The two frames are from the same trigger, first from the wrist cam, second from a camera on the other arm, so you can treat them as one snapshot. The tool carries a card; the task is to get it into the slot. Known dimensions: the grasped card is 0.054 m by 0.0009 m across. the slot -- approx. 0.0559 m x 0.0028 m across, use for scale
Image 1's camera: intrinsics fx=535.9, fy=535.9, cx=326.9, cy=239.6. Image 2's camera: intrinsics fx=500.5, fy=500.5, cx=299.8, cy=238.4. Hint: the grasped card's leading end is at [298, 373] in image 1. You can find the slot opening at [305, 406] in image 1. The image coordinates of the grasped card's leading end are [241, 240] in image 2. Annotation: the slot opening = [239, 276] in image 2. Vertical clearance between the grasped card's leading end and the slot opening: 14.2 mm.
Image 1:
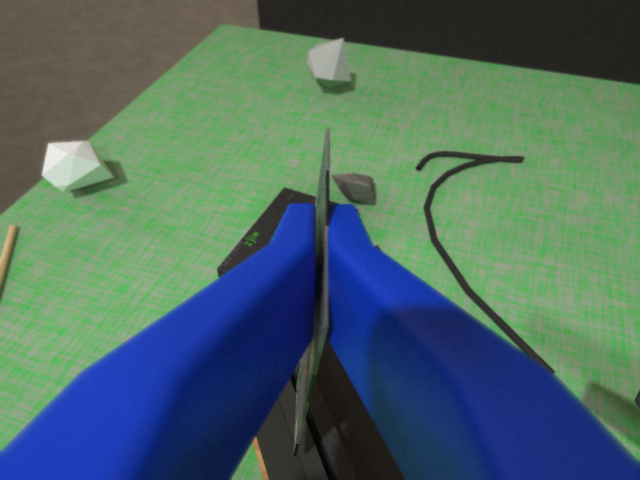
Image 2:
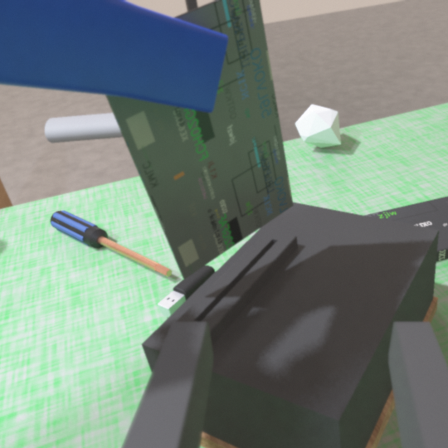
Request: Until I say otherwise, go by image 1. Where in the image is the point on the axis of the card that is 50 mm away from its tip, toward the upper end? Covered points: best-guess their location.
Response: [311, 298]

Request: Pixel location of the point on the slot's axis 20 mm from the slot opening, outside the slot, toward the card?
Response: [303, 376]

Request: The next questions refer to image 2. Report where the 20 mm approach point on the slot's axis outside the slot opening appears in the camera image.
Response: [231, 234]

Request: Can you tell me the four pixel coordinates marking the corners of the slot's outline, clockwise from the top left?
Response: [272, 239], [277, 240], [200, 322], [193, 320]

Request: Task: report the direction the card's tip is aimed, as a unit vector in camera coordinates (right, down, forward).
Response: [0.11, 0.71, 0.70]

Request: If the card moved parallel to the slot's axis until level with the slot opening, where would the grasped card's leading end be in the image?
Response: [246, 269]

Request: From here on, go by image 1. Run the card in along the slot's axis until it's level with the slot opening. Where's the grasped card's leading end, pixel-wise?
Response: [300, 394]

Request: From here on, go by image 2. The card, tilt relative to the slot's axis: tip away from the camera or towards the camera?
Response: away

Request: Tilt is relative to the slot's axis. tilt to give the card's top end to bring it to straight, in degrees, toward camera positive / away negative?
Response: -10°

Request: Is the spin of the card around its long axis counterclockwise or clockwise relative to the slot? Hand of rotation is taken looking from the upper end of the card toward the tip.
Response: clockwise

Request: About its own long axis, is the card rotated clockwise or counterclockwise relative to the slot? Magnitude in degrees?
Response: clockwise, 21°

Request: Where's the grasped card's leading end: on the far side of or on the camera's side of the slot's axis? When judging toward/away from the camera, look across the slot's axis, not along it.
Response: far side

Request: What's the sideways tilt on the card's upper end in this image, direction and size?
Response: Left, 4°

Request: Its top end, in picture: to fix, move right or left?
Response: right
